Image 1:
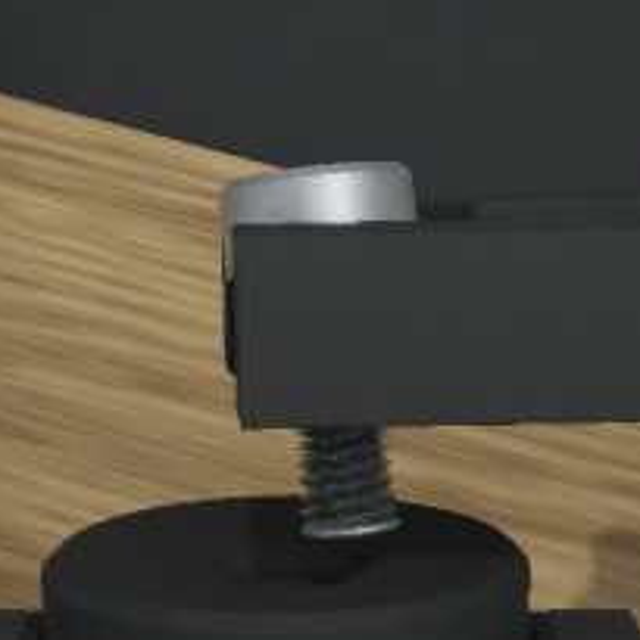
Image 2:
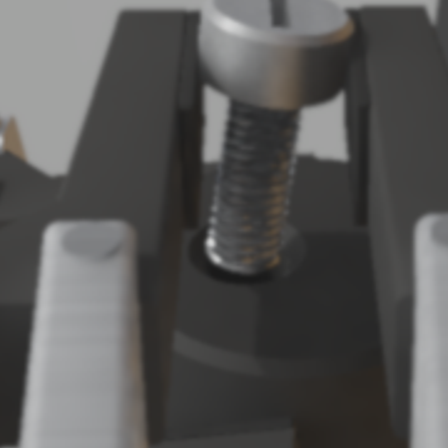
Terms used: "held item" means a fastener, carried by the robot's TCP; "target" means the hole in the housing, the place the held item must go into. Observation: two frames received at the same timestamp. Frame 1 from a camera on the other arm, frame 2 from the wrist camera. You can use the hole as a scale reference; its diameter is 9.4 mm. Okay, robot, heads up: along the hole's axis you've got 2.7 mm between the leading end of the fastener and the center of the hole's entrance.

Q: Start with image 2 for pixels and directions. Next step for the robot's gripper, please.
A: Tilt the fastener's back end 9° left and 5° toward the camera, pivoting on its tip. Shift the fastener 4.9 mm away from the camera. Then slide it straight in.
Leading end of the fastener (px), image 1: x=351, y=530
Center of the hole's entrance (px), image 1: x=291, y=565
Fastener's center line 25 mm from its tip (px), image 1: x=317, y=215
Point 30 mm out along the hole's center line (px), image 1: x=285, y=184
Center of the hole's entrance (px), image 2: x=246, y=248
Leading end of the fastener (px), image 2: x=243, y=254
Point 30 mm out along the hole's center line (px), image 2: x=240, y=3
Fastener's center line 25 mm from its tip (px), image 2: x=275, y=38
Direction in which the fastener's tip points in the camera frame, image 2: [-0.15, 0.93, 0.33]
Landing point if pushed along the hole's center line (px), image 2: x=244, y=275
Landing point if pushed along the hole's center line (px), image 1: x=352, y=563
